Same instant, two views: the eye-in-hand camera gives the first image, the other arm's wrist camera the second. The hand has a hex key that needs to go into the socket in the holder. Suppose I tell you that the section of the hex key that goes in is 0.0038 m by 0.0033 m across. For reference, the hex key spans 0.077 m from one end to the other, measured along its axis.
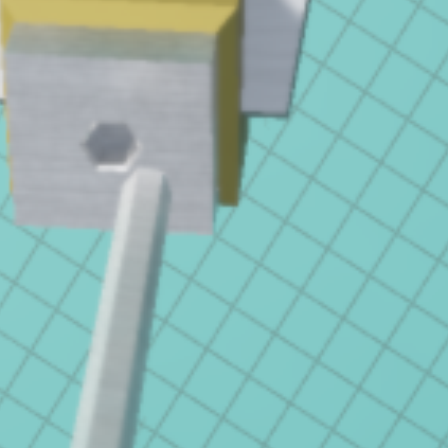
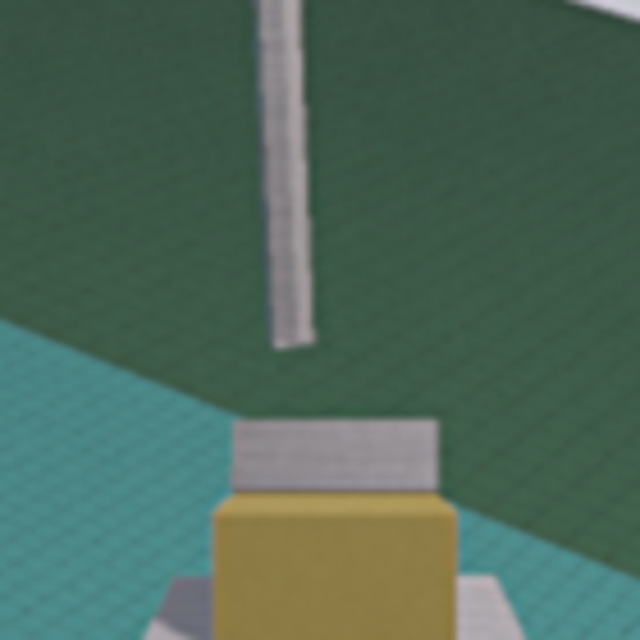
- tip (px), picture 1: (148, 187)
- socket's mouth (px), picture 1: (111, 146)
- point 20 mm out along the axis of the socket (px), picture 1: (81, 275)
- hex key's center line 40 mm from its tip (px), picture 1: (109, 406)
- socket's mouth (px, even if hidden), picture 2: (333, 428)
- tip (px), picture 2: (289, 345)
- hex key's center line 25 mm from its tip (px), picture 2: (276, 38)
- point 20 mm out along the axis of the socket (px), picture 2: (333, 189)
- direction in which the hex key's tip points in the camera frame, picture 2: [0.04, 0.99, 0.09]
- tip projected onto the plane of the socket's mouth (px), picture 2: (289, 428)
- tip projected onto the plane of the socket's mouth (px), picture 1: (156, 146)

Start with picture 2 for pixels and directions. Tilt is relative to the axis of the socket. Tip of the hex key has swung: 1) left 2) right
2

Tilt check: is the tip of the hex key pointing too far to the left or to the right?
right

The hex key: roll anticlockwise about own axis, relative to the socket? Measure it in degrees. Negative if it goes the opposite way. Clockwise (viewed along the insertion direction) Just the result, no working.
-10

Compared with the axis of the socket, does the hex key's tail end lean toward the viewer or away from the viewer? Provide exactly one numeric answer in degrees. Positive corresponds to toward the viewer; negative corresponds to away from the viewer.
+9

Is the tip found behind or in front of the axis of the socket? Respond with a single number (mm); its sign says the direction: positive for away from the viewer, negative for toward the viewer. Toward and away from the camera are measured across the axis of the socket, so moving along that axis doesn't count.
-0.3

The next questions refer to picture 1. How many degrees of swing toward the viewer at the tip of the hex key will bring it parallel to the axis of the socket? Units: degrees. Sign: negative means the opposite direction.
+9

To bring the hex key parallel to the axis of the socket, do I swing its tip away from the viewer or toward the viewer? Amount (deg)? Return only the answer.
toward, 9°
